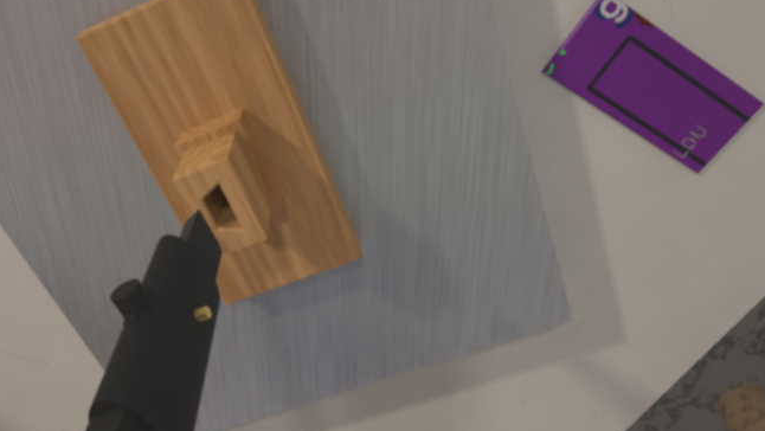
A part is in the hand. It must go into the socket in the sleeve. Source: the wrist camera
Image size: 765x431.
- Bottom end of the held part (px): (203, 229)
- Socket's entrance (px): (220, 211)
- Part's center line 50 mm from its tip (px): (149, 411)
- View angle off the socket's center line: 27°
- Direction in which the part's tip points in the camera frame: [0.00, -0.48, 0.88]
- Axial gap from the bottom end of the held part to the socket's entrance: 15.2 mm
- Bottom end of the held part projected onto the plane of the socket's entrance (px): (212, 196)
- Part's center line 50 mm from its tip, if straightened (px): (149, 411)

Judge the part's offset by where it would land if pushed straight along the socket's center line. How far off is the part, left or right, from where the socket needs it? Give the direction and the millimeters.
2.4 mm left

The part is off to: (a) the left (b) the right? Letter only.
a

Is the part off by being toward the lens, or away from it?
Toward the lens, 2.9 mm.

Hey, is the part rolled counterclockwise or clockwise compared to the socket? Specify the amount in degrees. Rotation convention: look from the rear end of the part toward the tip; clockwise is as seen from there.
Counterclockwise, 2°
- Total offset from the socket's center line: 3.7 mm
